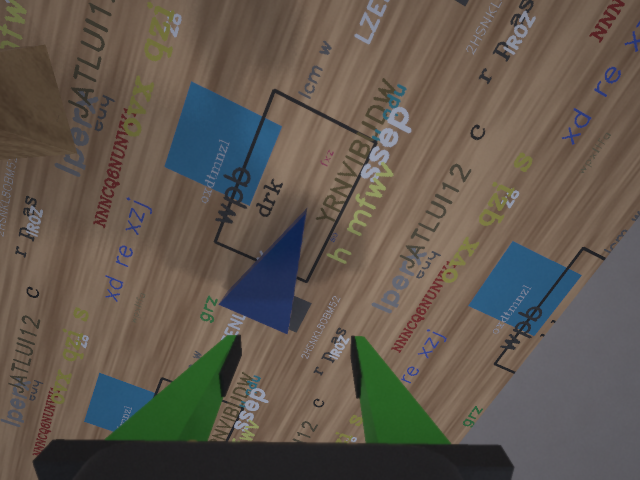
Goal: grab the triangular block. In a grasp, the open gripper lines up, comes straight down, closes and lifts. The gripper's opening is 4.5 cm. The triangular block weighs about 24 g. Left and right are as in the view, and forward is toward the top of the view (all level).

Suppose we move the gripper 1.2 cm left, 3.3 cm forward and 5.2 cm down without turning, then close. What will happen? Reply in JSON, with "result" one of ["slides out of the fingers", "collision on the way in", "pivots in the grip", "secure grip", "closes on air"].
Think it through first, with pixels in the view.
Open fingertips: [239, 234] and [321, 235]
Their height above the table: 1.0 cm
Way in: clear.
The fingers overlap it by 0.8 cm from their tips.
Width at the pads: 1.4 cm
Once gripped, the pads press on it about 15° from head-on.
Weight: about 24 g
Center of mass: [272, 280], 3.0 cm horizontally from the middle of where it's gripped
The pads can hold that.
Answer: {"result": "secure grip"}

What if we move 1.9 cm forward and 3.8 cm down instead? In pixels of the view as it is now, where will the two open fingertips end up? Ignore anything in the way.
[258, 267] and [344, 268]

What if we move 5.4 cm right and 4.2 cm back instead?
[367, 425] and [467, 426]

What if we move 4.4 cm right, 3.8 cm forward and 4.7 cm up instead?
[372, 326] and [574, 328]
